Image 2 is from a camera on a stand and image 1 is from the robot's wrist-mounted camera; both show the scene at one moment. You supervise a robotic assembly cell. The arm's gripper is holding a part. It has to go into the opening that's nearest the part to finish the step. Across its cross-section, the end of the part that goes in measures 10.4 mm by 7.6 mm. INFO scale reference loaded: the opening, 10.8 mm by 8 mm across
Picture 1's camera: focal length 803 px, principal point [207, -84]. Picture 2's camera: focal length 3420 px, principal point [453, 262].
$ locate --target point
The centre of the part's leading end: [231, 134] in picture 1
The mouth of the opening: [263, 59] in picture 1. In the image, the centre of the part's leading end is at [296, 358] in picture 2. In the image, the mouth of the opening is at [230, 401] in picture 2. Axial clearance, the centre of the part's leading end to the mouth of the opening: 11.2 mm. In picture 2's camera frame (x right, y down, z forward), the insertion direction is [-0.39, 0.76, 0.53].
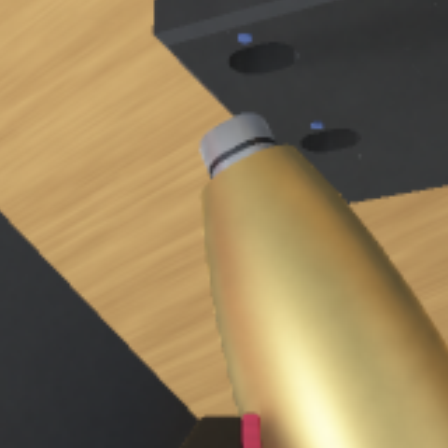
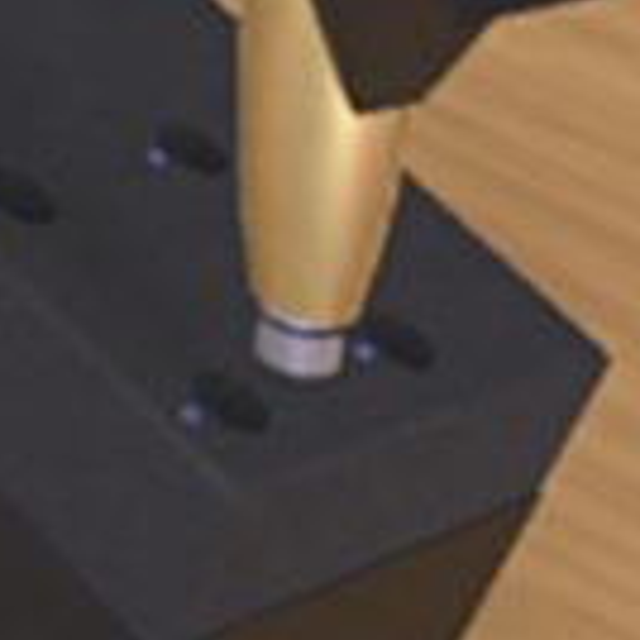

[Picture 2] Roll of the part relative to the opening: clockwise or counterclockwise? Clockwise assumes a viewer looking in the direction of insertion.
Clockwise
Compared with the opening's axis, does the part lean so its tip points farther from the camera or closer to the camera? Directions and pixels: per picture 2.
Closer
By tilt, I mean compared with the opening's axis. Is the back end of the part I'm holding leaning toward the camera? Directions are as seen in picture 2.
No.
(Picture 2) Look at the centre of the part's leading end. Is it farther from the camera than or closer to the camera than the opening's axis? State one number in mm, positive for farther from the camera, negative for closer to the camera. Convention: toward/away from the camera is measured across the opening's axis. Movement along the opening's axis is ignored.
-2.8
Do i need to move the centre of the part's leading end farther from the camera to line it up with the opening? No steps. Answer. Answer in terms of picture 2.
Yes
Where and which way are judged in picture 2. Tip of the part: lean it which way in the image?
Left
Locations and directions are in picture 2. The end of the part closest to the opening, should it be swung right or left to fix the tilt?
It should be swung left.
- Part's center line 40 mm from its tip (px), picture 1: [362, 428]
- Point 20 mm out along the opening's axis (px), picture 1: [270, 187]
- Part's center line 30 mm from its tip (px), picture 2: [323, 104]
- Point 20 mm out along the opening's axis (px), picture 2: [294, 268]
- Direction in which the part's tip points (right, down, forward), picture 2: [-0.11, 0.93, 0.35]
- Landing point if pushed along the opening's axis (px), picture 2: [260, 431]
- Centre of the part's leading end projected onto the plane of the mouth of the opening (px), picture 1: [230, 66]
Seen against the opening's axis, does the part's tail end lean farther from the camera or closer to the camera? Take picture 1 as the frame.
Closer
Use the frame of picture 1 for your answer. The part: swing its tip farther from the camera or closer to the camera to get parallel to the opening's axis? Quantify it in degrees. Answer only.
Closer, 9°
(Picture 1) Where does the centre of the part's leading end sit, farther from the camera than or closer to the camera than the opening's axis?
Farther
